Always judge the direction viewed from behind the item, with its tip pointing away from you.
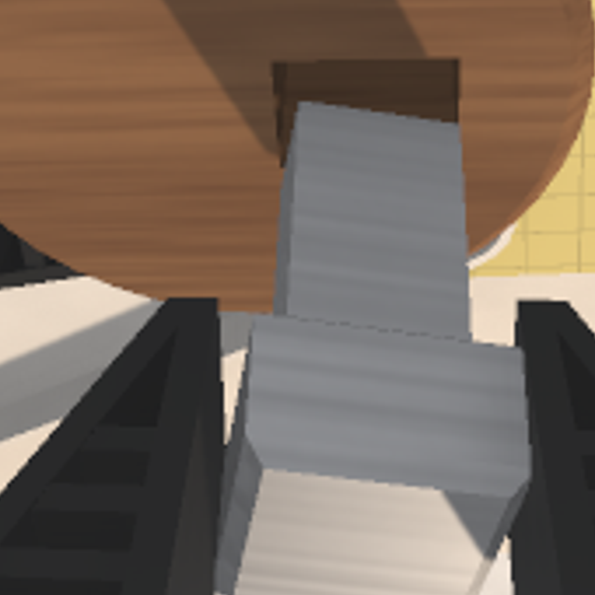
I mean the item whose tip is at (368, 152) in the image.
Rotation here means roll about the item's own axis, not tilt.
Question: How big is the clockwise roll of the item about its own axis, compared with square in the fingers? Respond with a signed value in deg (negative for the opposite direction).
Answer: 10.5
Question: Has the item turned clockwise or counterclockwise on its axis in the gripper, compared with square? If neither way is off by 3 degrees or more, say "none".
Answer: clockwise
